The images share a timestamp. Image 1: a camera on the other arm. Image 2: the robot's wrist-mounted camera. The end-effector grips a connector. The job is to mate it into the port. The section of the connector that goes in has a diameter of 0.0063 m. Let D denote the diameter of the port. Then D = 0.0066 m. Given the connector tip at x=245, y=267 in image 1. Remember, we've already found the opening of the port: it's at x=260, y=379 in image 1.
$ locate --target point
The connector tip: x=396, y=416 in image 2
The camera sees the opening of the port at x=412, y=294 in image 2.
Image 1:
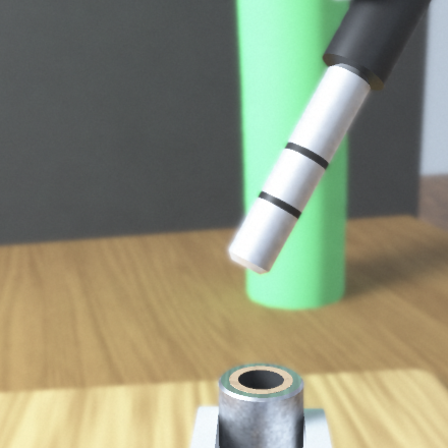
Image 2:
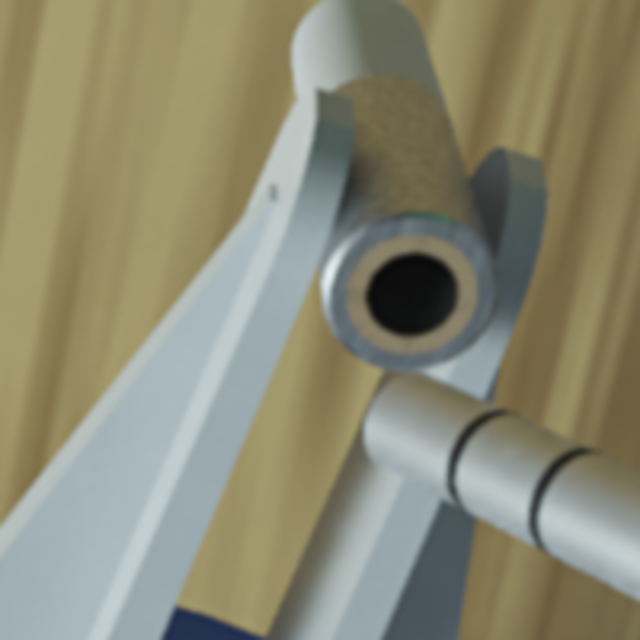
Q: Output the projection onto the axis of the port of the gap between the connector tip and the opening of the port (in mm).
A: 17.1

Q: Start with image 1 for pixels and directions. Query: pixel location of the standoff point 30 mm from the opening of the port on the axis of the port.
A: x=260, y=170

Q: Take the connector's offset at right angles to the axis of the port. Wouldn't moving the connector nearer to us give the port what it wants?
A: No

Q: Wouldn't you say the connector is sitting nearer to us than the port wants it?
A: Yes

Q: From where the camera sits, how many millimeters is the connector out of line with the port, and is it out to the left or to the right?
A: 2.1 mm, to the left

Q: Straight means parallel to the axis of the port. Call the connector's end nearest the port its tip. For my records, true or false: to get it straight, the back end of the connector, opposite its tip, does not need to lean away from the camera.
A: True

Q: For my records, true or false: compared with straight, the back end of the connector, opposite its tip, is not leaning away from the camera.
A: False

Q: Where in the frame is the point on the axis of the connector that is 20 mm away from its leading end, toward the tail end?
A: x=317, y=137

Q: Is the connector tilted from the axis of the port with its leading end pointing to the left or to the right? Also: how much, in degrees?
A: 29° left

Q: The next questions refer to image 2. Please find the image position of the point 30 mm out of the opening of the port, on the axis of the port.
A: x=457, y=503

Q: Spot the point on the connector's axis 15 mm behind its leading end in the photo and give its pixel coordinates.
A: x=553, y=492

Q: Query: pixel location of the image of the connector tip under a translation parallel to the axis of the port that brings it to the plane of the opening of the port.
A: x=376, y=305

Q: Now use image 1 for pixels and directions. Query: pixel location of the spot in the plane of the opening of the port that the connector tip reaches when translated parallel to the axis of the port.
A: x=246, y=384

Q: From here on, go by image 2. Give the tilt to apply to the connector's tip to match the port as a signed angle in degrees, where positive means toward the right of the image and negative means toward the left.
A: +32°

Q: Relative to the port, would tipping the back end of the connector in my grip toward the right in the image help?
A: No
